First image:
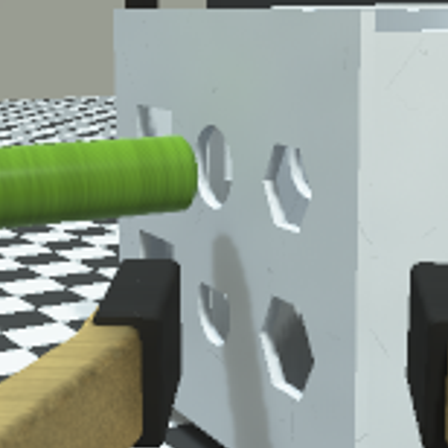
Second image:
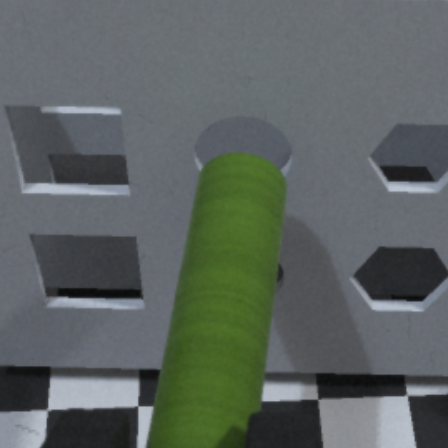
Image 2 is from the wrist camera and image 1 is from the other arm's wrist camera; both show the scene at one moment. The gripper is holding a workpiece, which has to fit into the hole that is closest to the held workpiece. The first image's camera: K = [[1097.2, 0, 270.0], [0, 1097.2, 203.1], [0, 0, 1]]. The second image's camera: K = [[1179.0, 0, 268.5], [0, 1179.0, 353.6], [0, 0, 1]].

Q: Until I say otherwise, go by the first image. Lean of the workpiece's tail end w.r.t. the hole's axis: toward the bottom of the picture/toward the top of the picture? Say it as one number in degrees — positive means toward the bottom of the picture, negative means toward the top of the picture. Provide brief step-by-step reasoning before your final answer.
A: Leading end at x=187, y=172
30 mm back along its center line: x=33, y=185
If it were straight, that would be at x=36, y=184
The difference has a component of 0.7 px toward the bottom of the picture
At about 5.49 px/mm, that's 0.7 / 5.49 = 0.1 mm
Its tail end leans asin(0.1 / 30) = 0° that way
So: 0
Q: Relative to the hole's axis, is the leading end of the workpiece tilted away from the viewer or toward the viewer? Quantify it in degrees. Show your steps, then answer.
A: If it were straight, the workpiece would be seen about 66° from end-on
It's seen about 69° from end-on
Its tail end leans 69 - 66 = 3° away from the viewer, so its leading end points toward the viewer
So: Toward, 3 degrees
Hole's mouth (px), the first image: x=212, y=166
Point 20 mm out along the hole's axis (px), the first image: x=117, y=174
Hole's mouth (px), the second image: x=243, y=155
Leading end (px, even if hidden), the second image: x=243, y=181
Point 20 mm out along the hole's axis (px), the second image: x=238, y=239
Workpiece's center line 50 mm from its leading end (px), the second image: x=204, y=427
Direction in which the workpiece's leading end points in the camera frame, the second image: [0.09, -0.77, 0.63]
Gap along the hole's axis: 5.7 mm
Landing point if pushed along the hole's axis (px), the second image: x=244, y=158
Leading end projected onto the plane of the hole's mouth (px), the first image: x=213, y=170
